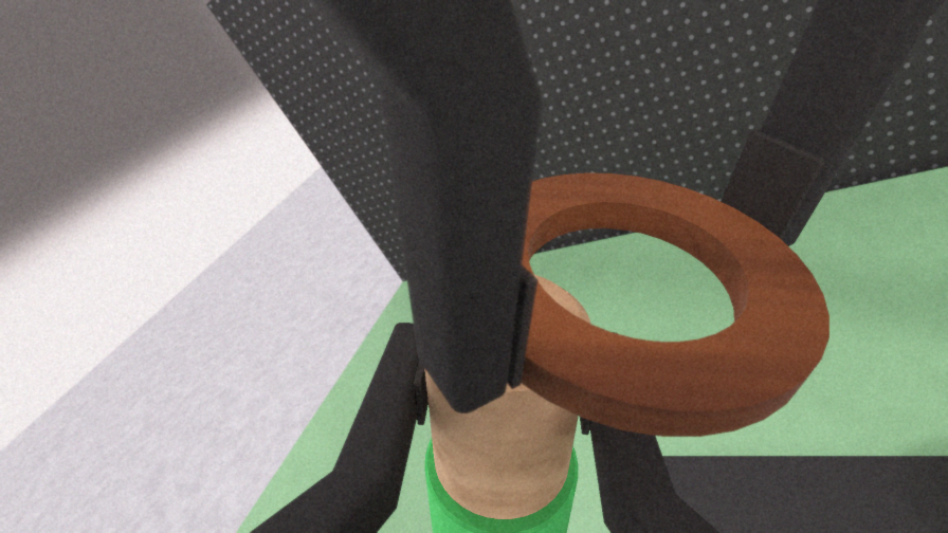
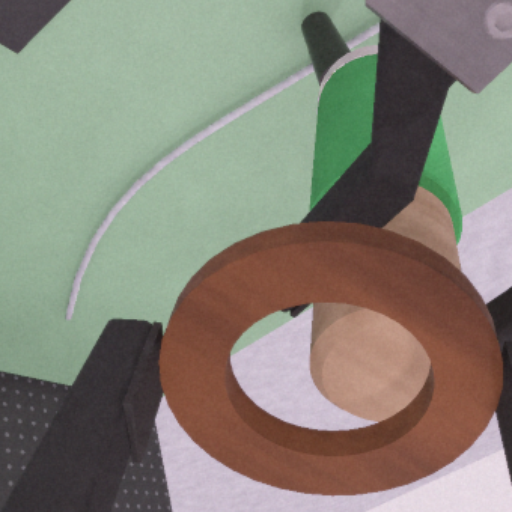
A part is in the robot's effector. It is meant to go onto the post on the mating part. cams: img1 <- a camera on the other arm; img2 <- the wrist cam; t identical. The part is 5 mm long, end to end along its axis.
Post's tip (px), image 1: [506, 313]
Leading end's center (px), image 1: [626, 288]
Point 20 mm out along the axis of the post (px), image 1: [511, 192]
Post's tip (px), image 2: [393, 377]
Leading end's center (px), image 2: [329, 360]
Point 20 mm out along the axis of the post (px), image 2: [400, 495]
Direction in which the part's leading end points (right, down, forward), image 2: [0.06, -0.56, 0.83]
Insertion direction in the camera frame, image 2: [0.06, -0.62, 0.78]
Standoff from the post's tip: 8.9 mm
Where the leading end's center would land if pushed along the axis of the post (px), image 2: [331, 313]
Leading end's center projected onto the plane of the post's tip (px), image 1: [615, 338]

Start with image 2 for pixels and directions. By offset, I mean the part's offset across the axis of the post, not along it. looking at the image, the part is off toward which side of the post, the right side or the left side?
the left side

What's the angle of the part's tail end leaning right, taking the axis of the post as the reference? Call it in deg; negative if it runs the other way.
0

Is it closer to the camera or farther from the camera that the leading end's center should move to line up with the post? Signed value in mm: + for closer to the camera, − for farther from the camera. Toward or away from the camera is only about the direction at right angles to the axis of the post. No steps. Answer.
-12.9

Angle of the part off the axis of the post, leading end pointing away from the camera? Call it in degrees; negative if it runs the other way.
+4

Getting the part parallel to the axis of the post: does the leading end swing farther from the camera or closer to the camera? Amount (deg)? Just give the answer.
Closer, 4°

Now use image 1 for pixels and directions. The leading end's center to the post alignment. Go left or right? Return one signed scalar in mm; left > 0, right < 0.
+15.5

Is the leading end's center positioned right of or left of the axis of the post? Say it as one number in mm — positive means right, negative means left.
+15.5
